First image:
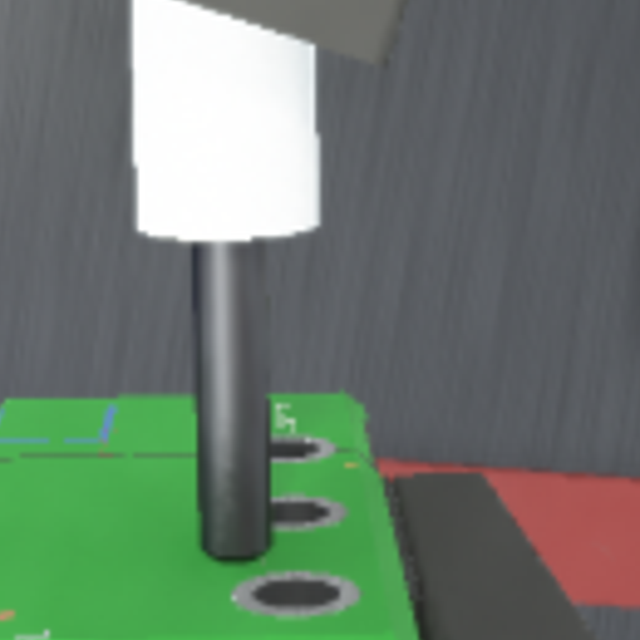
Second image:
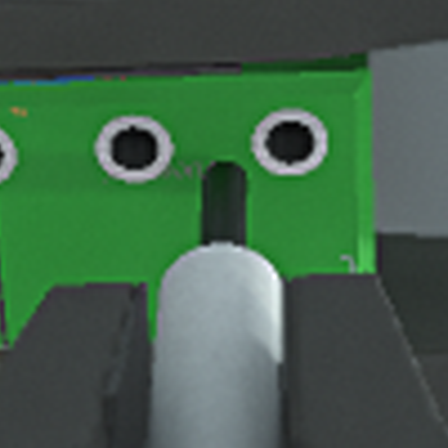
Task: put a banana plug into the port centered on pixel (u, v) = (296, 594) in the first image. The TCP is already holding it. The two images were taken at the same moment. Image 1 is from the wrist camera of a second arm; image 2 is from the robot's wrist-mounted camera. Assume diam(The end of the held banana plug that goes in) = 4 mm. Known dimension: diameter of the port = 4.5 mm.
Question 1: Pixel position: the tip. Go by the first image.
(236, 555)

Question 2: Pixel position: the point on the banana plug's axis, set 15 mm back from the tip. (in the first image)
(229, 279)

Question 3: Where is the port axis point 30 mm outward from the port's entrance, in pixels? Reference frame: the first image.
(282, 7)

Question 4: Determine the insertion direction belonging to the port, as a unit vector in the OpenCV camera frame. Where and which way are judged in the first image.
[0.02, 1.00, 0.03]

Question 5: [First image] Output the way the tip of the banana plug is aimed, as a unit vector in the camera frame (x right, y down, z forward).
[0.02, 1.00, 0.03]

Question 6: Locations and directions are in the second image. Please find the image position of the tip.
(225, 176)

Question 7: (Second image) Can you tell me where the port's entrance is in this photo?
(290, 142)

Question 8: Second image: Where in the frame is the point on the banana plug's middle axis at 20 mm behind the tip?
(220, 312)

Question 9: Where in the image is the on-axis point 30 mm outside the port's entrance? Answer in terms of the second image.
(297, 354)

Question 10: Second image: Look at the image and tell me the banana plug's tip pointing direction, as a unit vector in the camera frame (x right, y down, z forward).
[-0.02, -0.36, 0.93]

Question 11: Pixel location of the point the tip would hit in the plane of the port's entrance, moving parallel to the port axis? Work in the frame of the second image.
(225, 175)

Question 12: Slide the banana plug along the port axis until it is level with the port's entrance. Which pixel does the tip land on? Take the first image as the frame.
(236, 558)

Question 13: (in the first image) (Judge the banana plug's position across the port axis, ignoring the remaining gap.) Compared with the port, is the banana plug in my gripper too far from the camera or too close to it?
It's too far from the camera.

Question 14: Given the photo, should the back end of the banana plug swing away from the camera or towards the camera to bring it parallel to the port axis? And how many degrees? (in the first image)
0°

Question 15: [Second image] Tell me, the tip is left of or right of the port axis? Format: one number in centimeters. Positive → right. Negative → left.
-0.57

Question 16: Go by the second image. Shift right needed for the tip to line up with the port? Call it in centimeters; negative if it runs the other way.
0.57
